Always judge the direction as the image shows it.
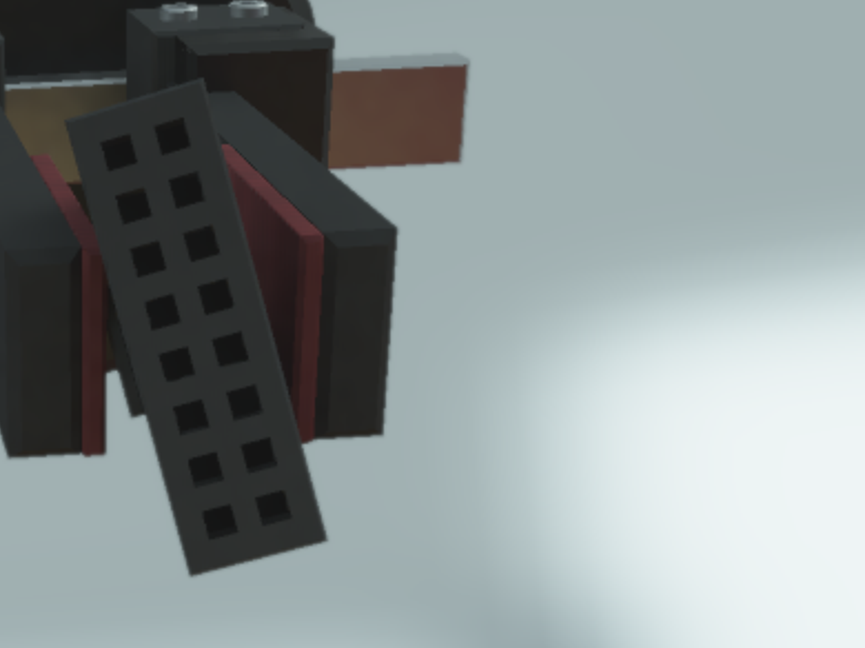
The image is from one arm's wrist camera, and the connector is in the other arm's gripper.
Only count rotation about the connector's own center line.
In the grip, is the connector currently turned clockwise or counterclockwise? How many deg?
13° counterclockwise
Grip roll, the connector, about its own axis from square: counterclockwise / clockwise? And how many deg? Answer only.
13° counterclockwise
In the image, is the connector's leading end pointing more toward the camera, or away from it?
Toward
